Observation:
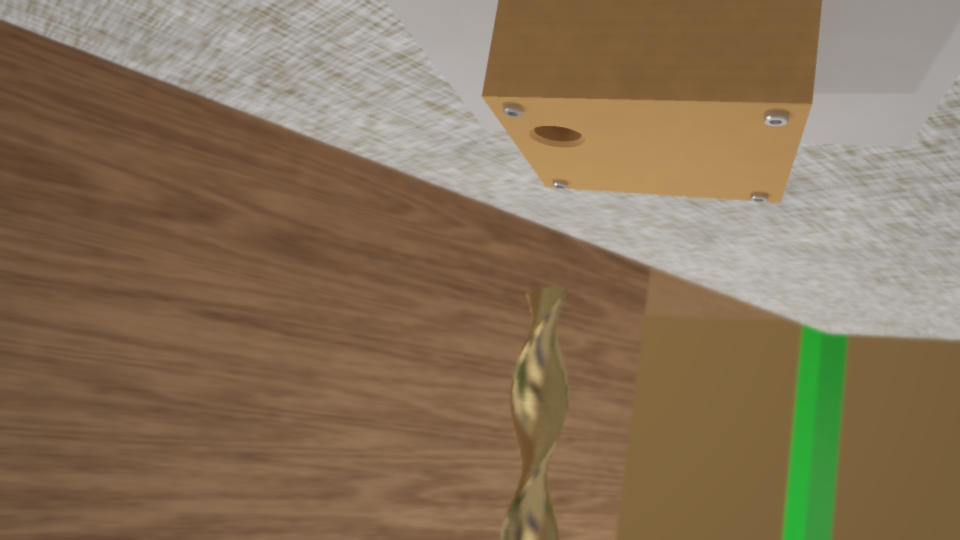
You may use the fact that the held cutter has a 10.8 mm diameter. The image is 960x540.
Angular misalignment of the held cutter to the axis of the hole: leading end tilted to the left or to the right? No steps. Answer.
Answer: Left

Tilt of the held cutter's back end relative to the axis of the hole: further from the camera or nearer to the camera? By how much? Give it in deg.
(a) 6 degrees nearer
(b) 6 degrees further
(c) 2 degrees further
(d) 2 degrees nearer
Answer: a

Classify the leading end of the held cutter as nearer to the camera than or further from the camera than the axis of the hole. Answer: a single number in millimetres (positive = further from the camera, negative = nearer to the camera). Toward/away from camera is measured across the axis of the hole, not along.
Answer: -21.9

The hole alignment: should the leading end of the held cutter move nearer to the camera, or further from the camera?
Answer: Further

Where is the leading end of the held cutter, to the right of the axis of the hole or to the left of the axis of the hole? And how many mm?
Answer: 2.7 mm right

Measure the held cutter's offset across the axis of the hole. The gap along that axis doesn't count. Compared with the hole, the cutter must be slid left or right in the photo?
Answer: Left

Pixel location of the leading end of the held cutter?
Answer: [546, 292]

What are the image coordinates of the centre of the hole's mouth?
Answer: [557, 137]

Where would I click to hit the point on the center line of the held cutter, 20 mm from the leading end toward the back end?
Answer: [539, 397]

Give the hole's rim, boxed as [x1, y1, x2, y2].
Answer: [533, 127, 580, 145]

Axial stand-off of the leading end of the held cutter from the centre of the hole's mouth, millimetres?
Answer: 39.2 mm

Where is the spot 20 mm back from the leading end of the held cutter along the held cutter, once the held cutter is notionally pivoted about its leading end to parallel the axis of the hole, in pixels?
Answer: [530, 396]

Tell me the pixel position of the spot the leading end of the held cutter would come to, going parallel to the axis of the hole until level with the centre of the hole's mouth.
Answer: [575, 99]
